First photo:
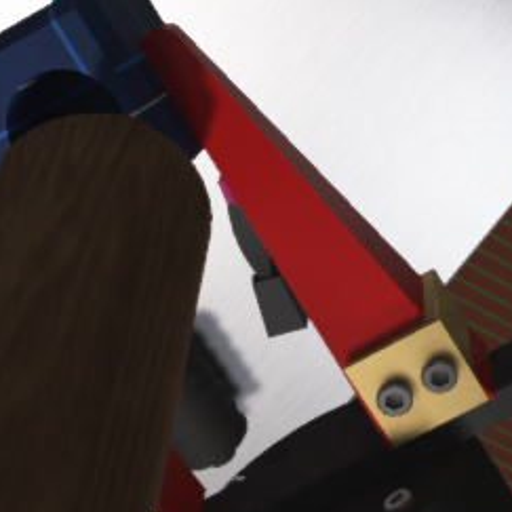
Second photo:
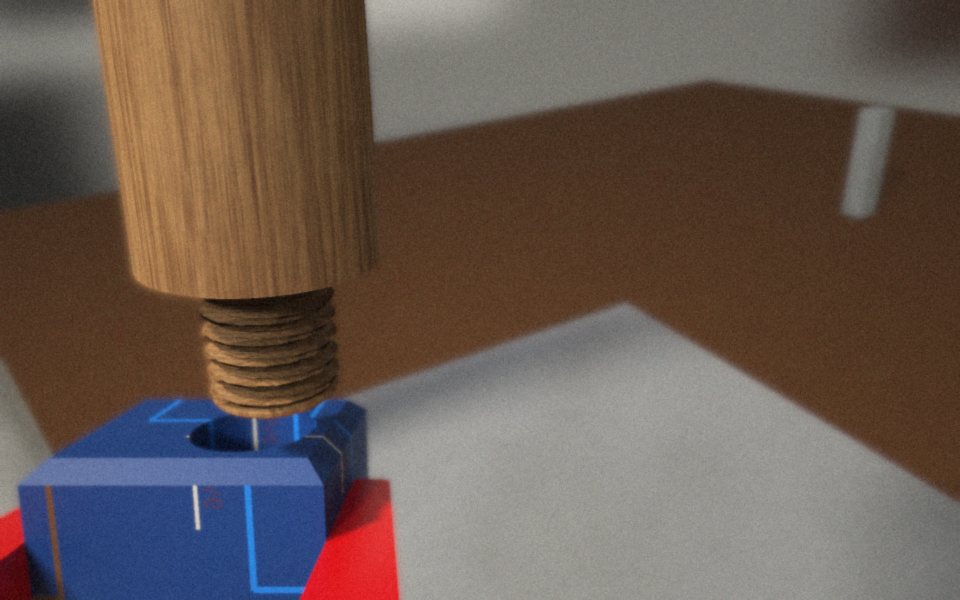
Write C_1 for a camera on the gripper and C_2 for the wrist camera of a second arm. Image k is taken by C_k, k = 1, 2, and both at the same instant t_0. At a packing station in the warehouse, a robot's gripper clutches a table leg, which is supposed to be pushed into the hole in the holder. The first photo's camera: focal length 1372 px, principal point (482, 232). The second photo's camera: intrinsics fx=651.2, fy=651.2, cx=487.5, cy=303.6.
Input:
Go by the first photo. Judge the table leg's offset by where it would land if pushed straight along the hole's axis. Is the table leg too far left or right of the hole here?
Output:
right
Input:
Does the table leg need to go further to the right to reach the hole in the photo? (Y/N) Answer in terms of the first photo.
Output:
N
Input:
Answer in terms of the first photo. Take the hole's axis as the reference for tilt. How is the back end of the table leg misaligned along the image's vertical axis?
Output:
Tilted down
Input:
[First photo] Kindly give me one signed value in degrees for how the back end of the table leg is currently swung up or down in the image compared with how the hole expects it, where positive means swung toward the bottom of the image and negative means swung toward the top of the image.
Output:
+9°
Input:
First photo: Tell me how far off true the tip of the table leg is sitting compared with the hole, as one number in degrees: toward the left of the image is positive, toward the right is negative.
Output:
7°
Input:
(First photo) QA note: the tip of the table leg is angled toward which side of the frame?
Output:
Left
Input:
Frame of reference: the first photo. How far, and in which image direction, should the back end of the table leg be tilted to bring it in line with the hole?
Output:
7° to the left
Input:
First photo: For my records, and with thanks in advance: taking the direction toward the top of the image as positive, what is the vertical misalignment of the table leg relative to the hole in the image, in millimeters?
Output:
-3.6 mm
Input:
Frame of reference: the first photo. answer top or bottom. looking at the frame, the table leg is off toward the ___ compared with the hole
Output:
bottom
